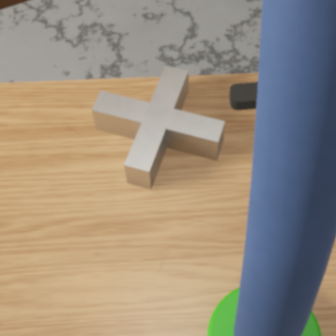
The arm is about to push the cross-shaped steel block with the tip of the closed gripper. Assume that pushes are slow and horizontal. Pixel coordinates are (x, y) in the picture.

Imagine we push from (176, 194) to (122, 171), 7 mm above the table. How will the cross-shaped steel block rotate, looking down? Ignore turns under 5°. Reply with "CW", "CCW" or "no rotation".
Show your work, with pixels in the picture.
In the picture, it goes mostly left.
The center of mass is at (158, 125). Projected to the push's height, it's at (158, 131).
The push's line passes below the center of mass.
Pushing left, below the center of mass, turns it clockwise.
Answer: CW
